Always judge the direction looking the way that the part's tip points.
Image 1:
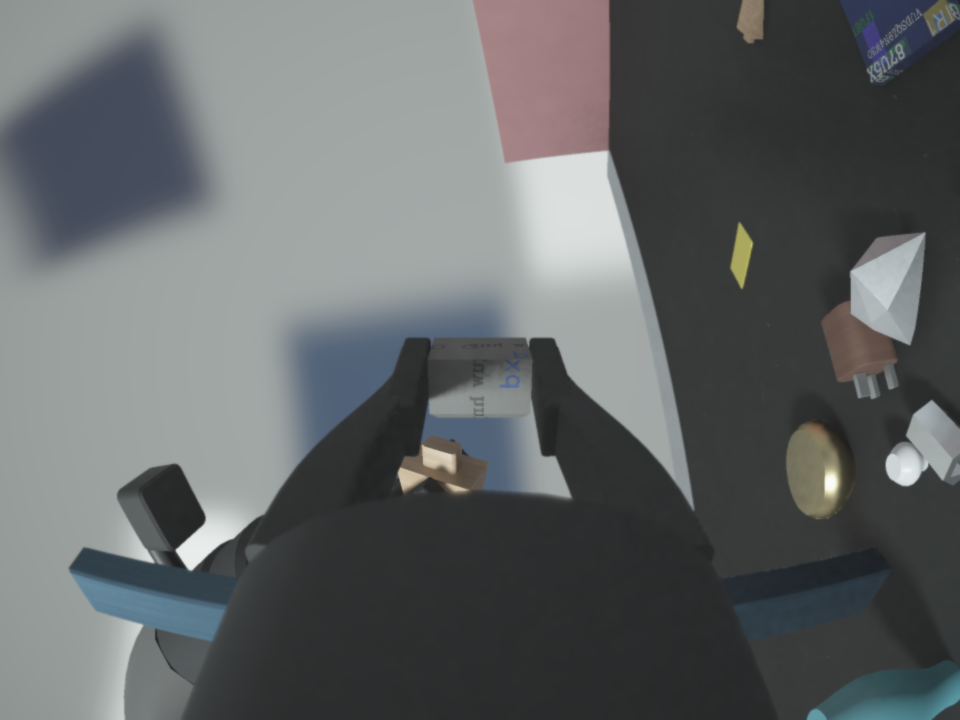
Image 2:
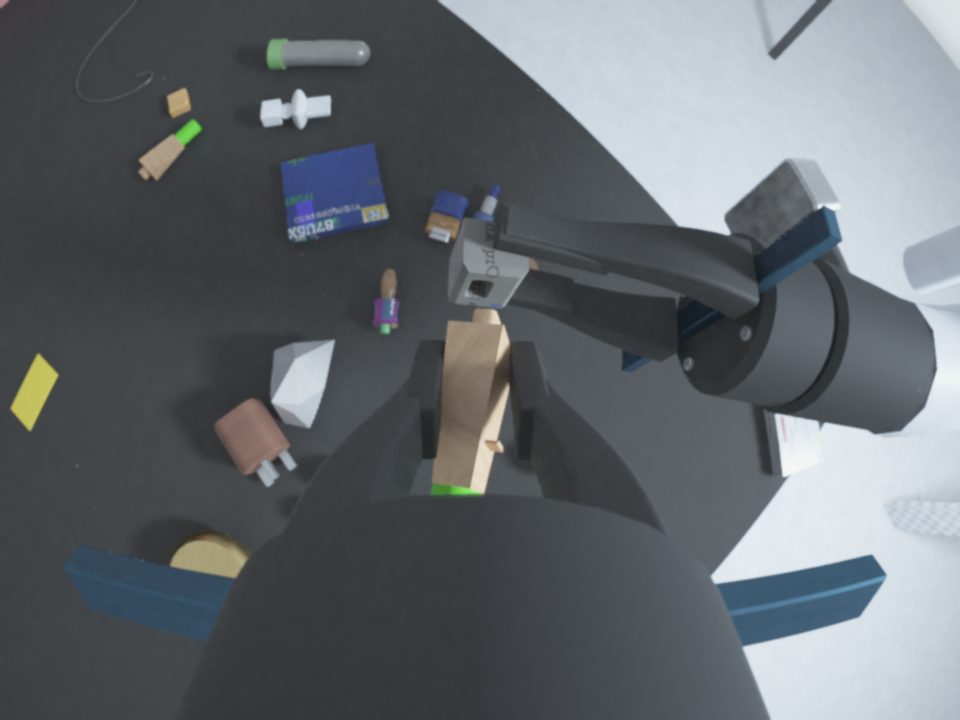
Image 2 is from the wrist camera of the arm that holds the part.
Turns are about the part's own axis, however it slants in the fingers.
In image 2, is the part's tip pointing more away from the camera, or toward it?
Away
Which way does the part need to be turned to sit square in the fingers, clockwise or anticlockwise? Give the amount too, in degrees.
Clockwise, 11°
